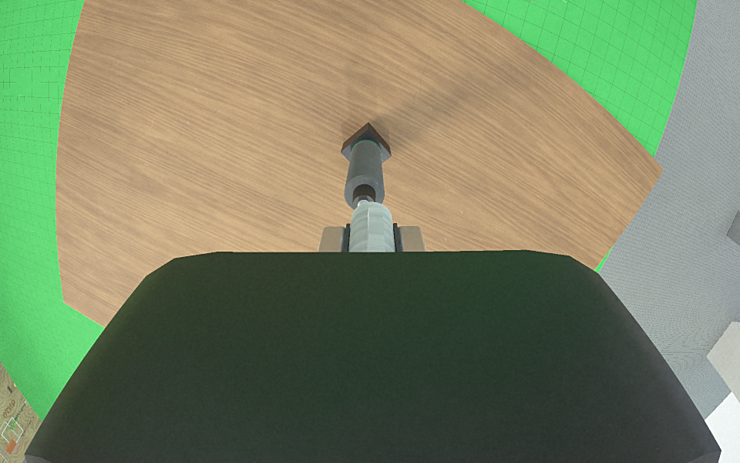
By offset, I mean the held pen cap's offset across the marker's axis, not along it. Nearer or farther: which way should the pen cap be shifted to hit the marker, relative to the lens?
Farther
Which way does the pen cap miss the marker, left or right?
right
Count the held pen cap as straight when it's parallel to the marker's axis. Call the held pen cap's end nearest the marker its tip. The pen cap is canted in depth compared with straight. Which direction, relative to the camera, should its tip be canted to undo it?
Away from the camera
